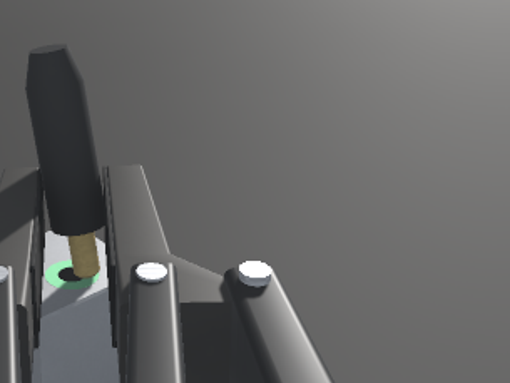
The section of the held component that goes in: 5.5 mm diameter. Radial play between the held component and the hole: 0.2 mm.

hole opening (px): (71, 274)
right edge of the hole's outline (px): (86, 274)
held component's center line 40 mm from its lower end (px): (54, 85)
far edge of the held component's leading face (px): (87, 270)
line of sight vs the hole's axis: 58°
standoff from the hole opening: 0.5 mm
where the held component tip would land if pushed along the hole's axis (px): (87, 276)
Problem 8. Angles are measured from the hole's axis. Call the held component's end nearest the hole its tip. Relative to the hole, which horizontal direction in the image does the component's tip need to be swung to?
Left
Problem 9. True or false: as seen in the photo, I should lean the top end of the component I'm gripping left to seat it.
False
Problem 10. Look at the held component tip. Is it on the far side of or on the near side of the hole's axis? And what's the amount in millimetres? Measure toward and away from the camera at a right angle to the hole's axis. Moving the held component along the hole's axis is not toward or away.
near side, 0.8 mm
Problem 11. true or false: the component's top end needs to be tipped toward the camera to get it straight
true
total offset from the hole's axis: 3.3 mm
